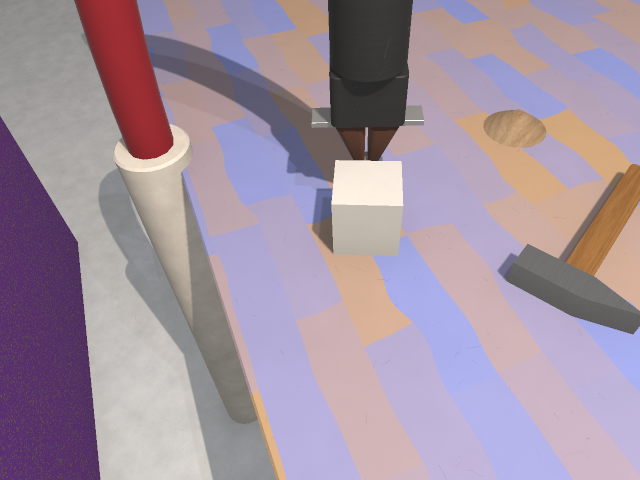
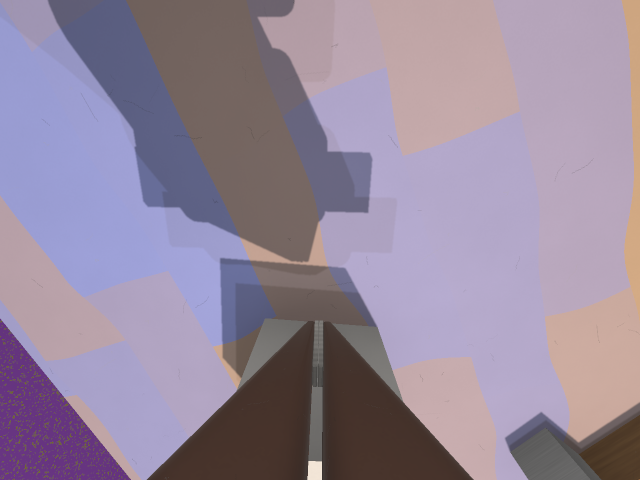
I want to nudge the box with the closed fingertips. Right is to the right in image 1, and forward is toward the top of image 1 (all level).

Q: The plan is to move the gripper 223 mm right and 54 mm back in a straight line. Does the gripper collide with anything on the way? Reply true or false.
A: false
